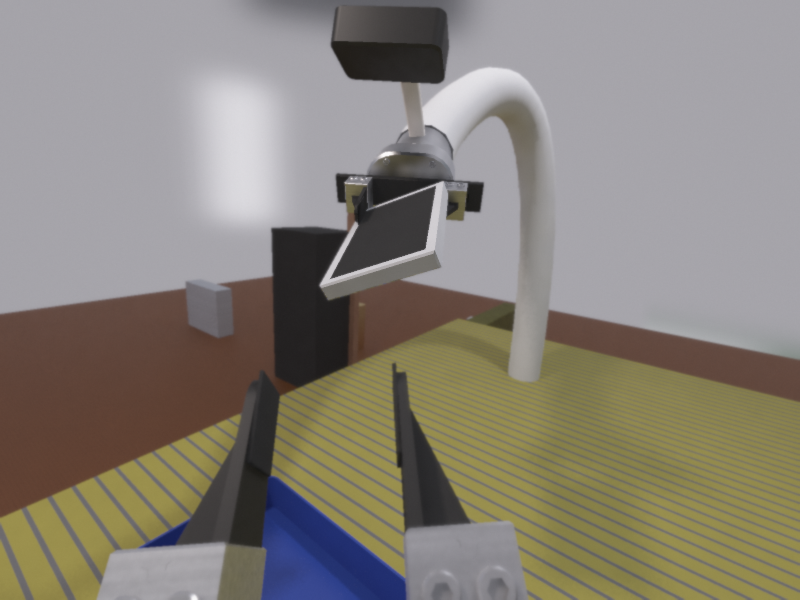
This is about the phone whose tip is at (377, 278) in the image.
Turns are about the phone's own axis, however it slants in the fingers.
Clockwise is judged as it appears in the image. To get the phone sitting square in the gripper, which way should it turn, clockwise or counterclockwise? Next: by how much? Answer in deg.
24° clockwise
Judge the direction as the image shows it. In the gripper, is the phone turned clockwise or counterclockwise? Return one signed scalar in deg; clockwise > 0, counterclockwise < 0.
-24
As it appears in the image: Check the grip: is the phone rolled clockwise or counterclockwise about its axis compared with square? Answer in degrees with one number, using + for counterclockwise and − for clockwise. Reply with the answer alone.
24
